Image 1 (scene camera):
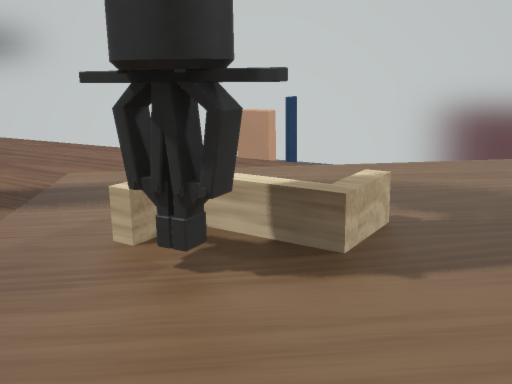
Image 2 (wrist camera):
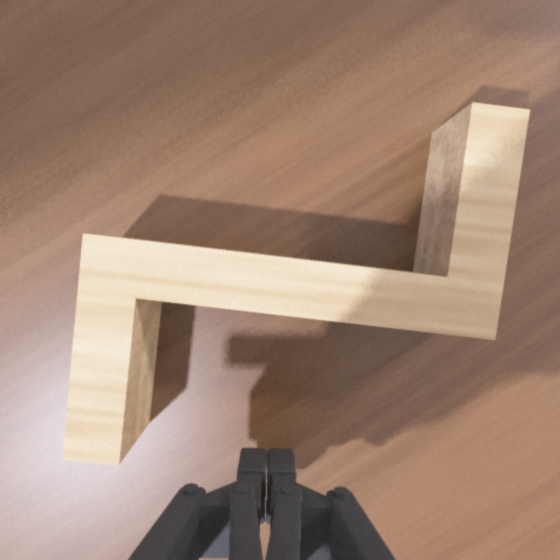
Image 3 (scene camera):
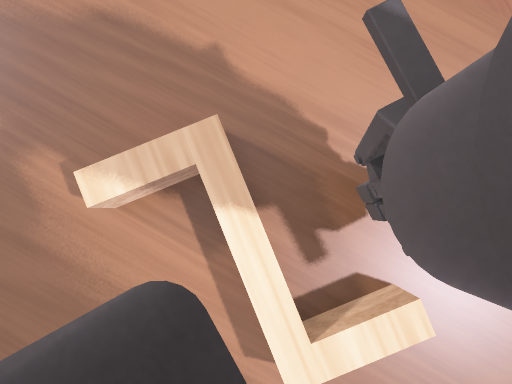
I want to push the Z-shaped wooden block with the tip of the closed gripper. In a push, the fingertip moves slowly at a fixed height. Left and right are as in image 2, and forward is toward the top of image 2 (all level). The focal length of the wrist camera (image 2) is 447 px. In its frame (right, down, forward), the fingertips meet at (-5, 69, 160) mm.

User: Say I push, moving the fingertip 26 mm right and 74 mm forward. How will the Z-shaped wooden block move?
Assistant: It slides, and turns counterclockwise by about 5° (seen from above).

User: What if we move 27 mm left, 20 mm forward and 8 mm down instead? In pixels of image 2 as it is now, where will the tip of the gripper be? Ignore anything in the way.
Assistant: (193, 410)

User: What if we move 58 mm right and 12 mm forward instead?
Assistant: (429, 439)

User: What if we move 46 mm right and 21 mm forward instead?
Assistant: (395, 415)
